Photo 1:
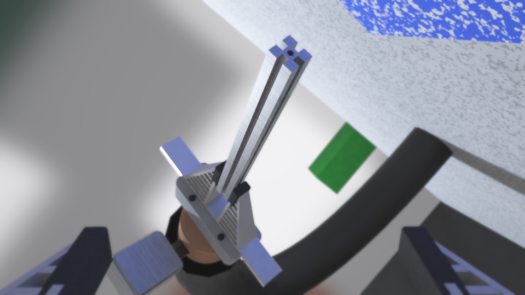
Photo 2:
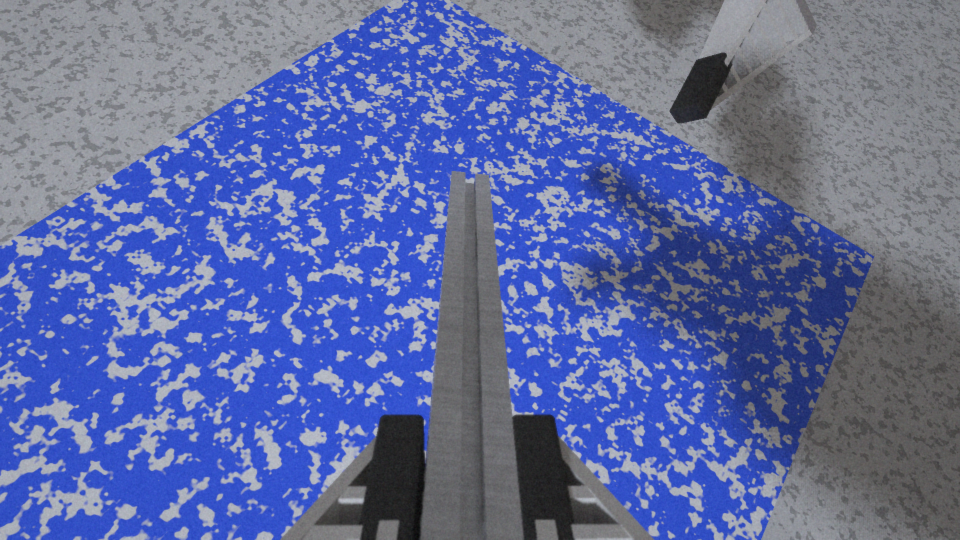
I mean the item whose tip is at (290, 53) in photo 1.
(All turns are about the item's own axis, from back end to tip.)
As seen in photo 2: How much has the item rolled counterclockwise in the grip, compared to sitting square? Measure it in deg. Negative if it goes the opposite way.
-6
